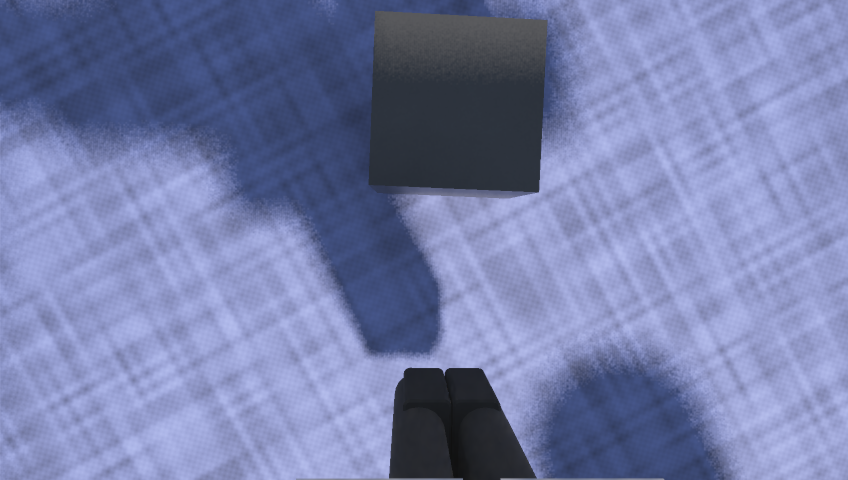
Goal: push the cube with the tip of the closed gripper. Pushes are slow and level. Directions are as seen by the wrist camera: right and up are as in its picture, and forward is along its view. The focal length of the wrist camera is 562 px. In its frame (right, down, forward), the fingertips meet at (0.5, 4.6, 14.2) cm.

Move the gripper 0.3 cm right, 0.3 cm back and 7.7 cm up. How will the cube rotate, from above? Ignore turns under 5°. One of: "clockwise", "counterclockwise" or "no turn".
no turn

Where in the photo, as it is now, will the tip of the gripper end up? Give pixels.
(455, 114)

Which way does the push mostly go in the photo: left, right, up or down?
up
